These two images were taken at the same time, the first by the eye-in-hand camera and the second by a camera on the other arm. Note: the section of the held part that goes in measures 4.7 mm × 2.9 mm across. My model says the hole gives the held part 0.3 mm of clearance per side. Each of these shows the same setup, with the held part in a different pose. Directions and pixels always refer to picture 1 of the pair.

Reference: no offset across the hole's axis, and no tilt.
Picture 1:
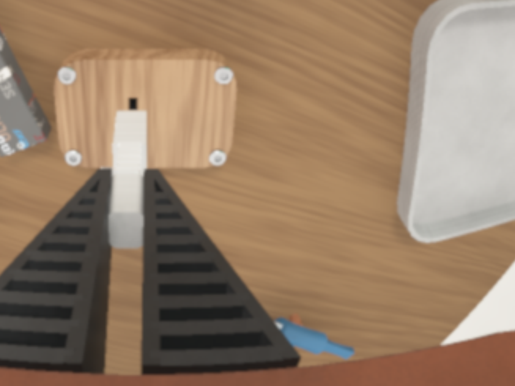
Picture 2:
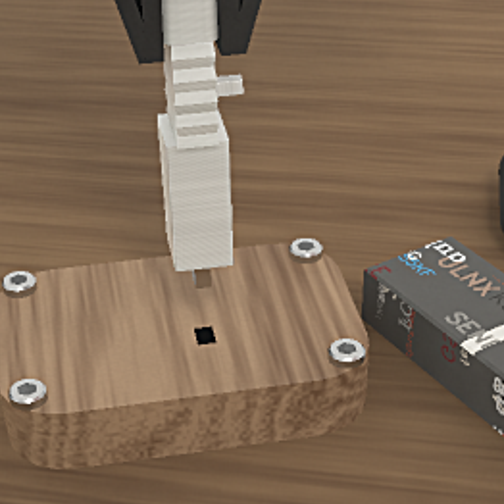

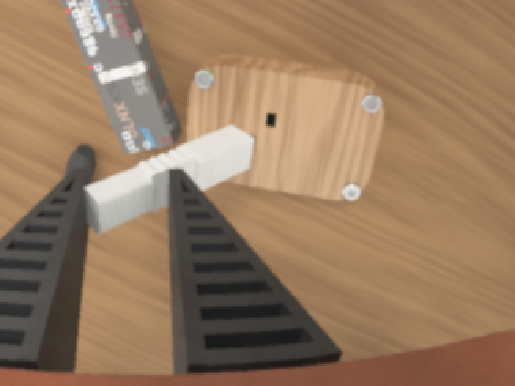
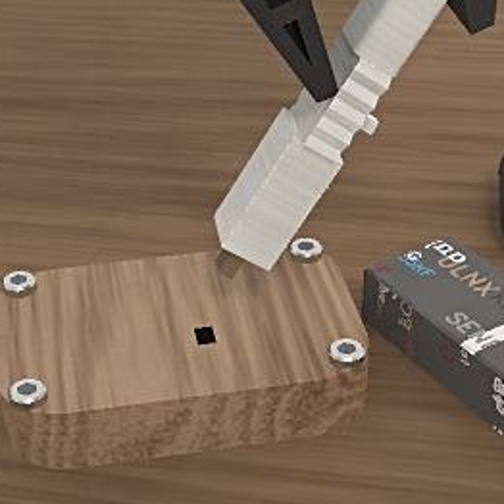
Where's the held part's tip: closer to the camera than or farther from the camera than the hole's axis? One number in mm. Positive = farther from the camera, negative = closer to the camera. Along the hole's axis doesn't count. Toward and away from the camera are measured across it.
3
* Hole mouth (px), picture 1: [270, 120]

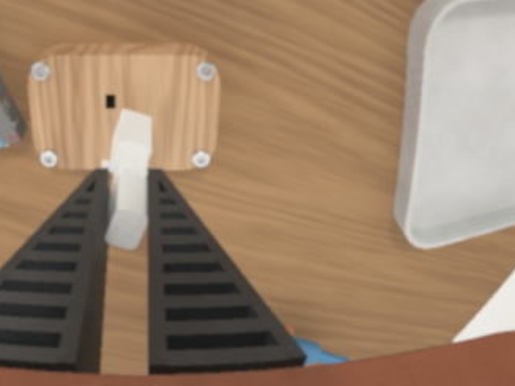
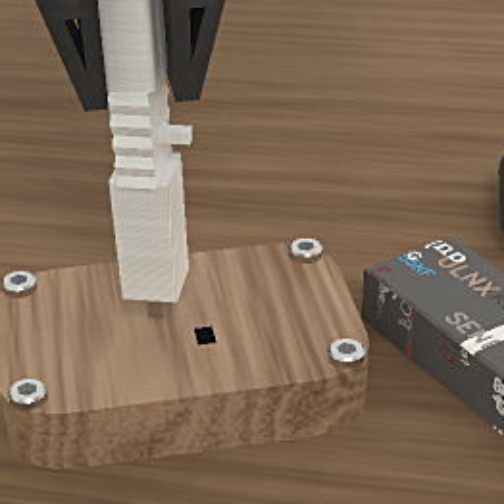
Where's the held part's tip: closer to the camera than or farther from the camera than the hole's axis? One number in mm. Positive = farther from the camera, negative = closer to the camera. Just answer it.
5
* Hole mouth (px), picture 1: [110, 101]

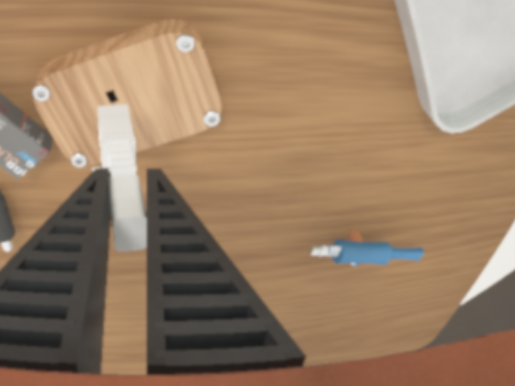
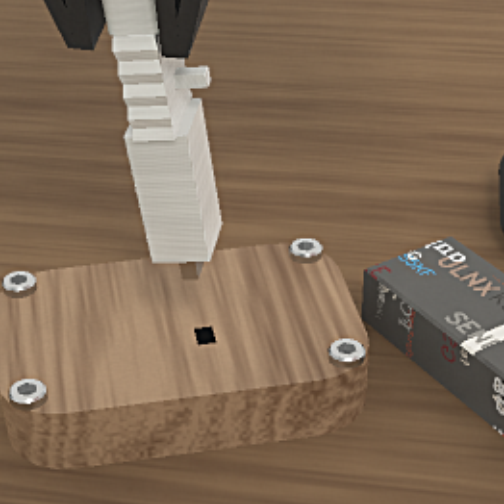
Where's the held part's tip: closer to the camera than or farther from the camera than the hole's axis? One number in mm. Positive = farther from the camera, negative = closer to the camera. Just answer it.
-4
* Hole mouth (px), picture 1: [111, 96]

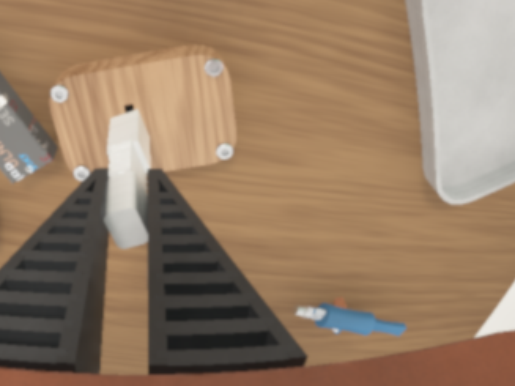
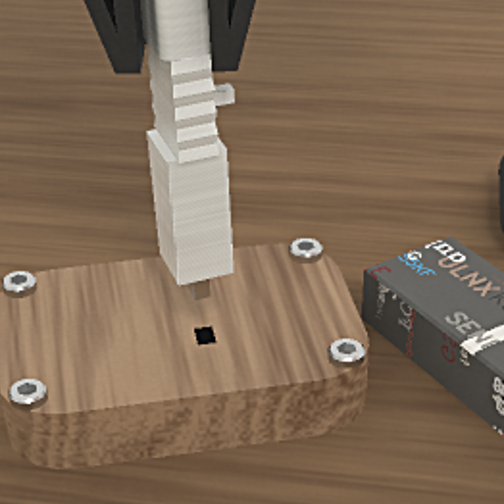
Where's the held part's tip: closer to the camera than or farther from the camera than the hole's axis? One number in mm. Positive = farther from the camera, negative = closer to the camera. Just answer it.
-1
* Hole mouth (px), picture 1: [129, 111]

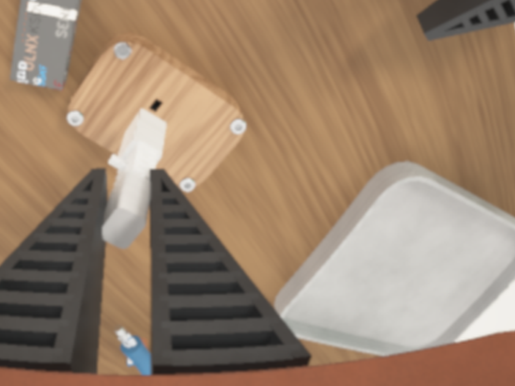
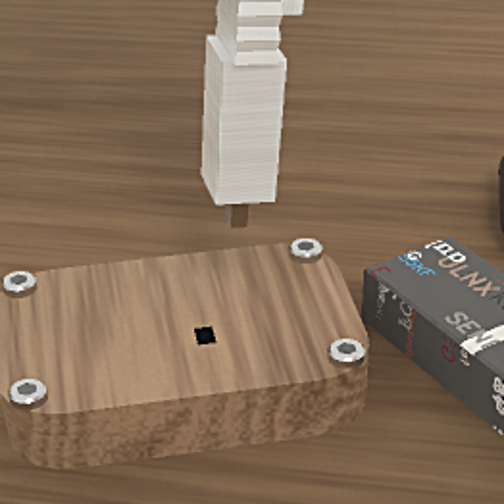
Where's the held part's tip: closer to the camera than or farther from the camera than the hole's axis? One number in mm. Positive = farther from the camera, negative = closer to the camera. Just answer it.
-6
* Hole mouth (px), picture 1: [156, 105]
